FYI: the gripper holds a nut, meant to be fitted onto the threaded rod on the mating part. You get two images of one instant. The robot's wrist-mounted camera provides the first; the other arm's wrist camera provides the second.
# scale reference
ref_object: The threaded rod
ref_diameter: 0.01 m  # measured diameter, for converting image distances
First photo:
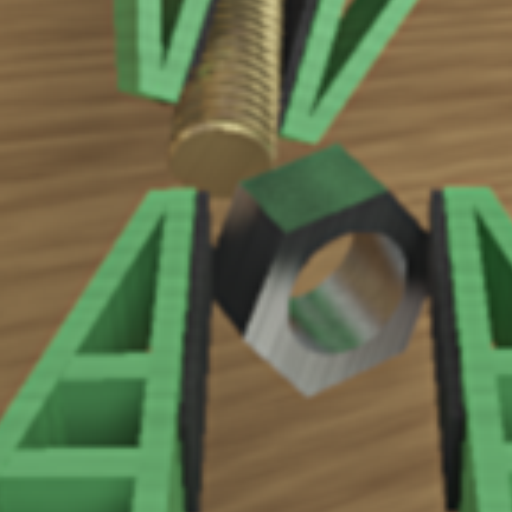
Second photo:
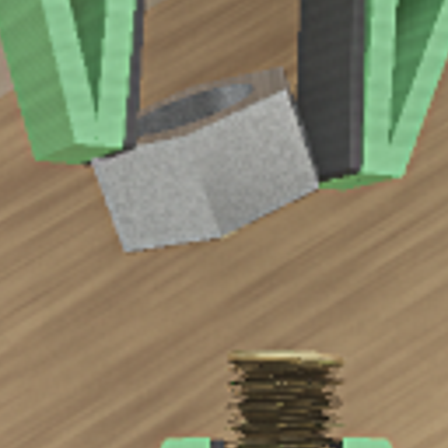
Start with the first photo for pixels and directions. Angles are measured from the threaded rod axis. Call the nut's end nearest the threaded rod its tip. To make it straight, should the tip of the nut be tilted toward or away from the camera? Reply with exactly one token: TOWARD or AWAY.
TOWARD
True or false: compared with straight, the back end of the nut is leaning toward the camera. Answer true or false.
true
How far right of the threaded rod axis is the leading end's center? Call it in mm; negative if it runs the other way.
7.1
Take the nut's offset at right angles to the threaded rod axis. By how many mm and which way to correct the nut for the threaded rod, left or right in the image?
7.1 mm left
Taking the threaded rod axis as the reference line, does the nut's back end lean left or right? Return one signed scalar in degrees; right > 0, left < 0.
29
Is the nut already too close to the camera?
Yes
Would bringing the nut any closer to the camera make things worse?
Yes
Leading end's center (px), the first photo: (297, 240)
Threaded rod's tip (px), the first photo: (221, 164)
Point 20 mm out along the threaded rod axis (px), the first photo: (203, 344)
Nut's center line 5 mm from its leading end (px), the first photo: (326, 271)
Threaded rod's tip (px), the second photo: (286, 354)
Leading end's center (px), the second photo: (223, 207)
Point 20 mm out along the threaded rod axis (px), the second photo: (298, 114)
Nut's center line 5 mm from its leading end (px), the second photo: (203, 149)
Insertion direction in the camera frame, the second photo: [-0.05, 0.96, -0.27]
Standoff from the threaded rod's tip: 11.0 mm
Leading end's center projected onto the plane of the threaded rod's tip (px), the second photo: (215, 346)
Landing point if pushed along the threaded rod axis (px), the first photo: (301, 146)
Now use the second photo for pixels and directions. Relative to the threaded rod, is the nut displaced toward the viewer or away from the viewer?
Toward the viewer
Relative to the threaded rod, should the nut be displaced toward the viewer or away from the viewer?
Away from the viewer
